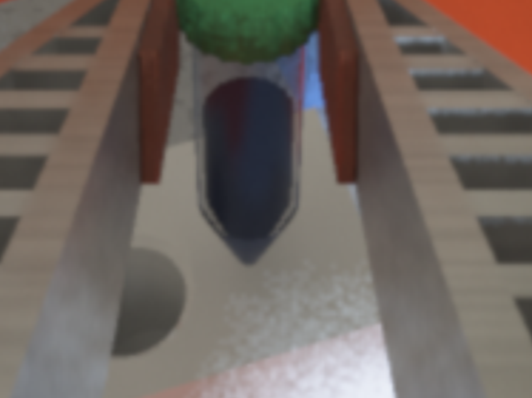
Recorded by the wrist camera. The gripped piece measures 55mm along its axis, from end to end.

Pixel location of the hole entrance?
(126, 294)
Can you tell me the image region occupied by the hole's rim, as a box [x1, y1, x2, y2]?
[68, 242, 185, 351]
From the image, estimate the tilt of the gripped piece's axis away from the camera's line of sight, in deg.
36
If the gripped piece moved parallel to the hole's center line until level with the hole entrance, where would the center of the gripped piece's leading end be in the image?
(249, 259)
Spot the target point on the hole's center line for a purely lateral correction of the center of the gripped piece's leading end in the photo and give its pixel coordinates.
(125, 289)
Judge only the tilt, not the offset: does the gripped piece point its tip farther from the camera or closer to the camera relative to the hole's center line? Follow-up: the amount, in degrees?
1 degree closer
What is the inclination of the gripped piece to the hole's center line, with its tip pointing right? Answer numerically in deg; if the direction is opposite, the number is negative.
-6
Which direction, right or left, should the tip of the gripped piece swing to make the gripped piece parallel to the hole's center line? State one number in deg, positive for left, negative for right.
-6
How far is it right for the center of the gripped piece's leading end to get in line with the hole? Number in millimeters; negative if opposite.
-18.7
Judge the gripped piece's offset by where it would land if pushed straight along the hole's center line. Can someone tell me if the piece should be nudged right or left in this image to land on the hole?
It should be nudged left.
